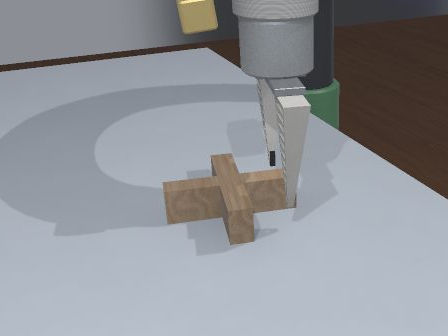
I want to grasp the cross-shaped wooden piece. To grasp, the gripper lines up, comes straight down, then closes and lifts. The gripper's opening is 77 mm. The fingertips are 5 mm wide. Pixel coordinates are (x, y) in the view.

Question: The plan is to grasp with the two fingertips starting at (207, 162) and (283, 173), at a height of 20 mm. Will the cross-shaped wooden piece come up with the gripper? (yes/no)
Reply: no
